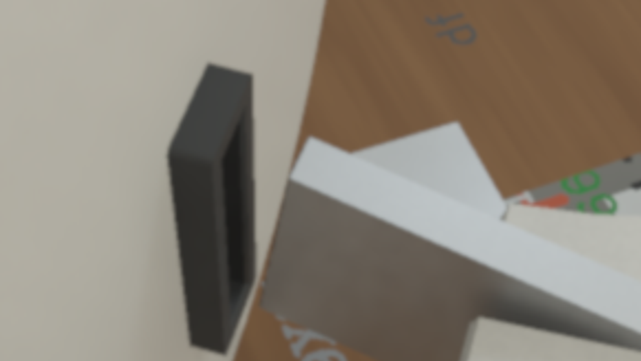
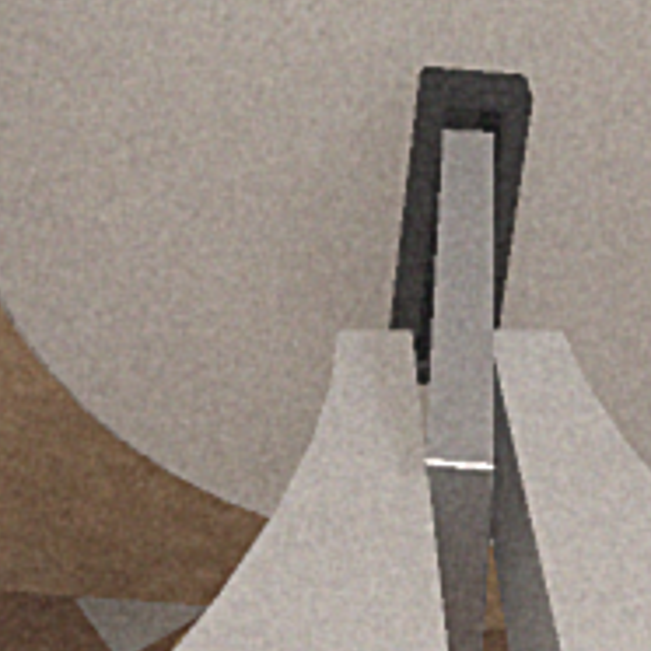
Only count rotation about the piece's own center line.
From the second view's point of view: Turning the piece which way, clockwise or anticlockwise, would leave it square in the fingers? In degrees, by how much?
0 degrees

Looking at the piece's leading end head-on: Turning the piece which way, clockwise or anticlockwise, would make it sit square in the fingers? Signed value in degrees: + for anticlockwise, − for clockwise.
0
